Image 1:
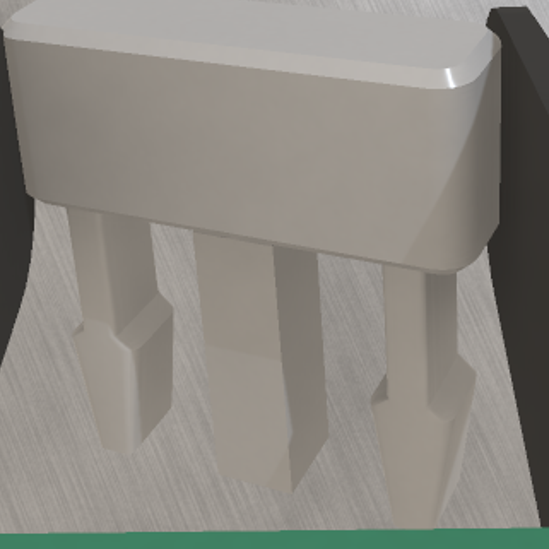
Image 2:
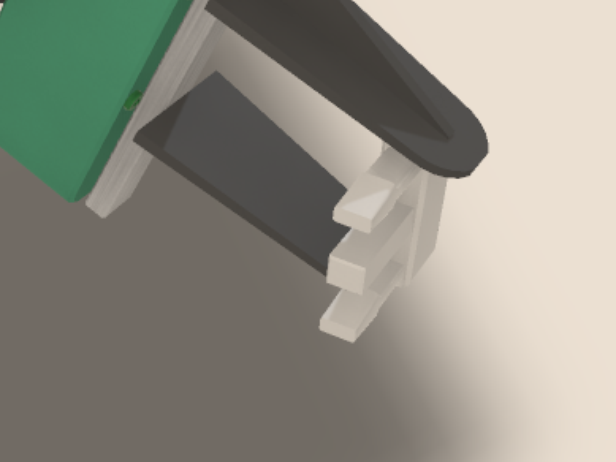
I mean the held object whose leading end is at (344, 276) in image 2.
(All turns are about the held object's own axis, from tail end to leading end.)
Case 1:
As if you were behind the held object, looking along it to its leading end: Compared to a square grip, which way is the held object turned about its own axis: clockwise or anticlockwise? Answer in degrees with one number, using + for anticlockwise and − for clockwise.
-23
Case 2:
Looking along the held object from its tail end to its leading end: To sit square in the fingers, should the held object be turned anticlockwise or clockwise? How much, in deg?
23° anticlockwise
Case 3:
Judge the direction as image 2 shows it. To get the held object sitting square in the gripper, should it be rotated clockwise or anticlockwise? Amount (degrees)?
23° clockwise
